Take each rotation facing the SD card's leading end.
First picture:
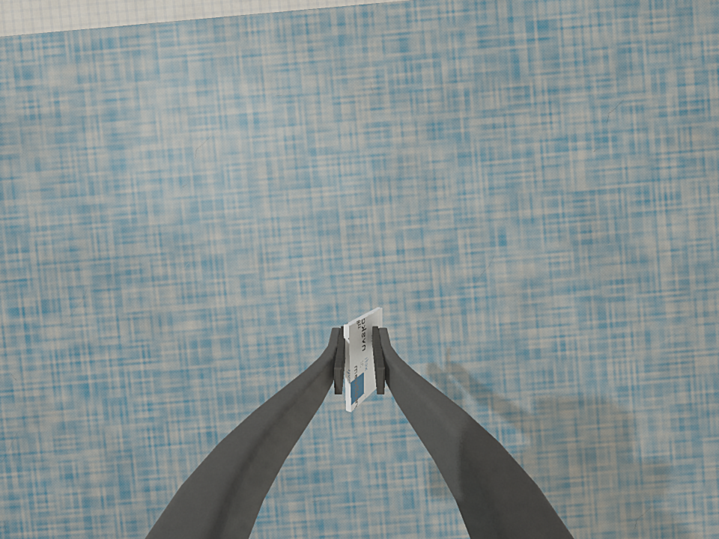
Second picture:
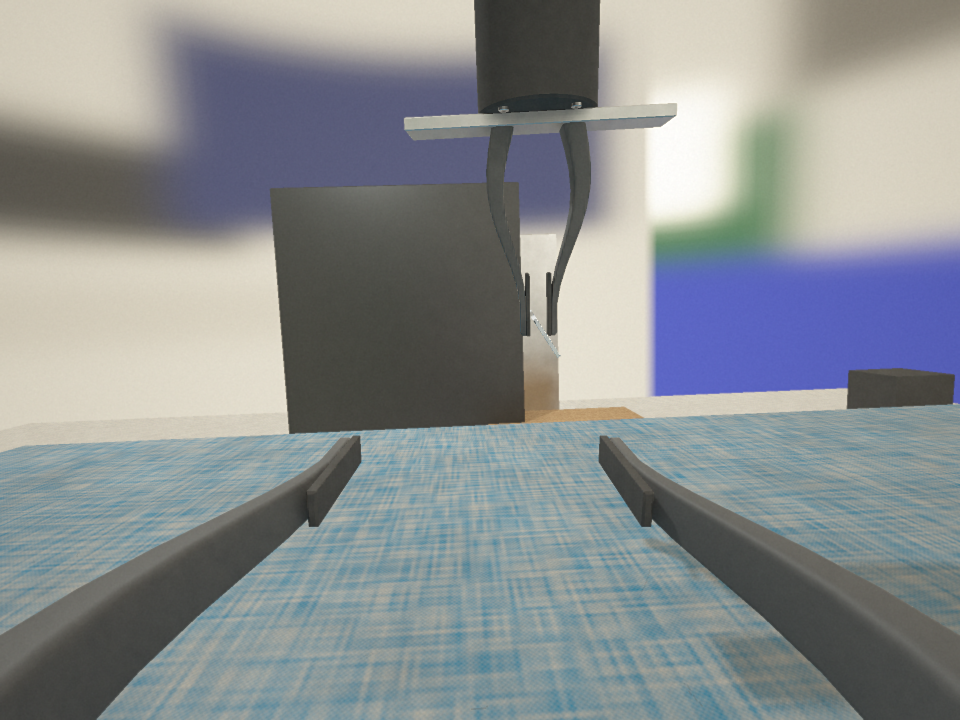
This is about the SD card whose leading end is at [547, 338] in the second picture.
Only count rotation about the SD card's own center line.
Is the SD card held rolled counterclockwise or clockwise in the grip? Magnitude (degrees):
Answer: 32° counterclockwise
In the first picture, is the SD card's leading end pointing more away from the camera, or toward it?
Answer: away
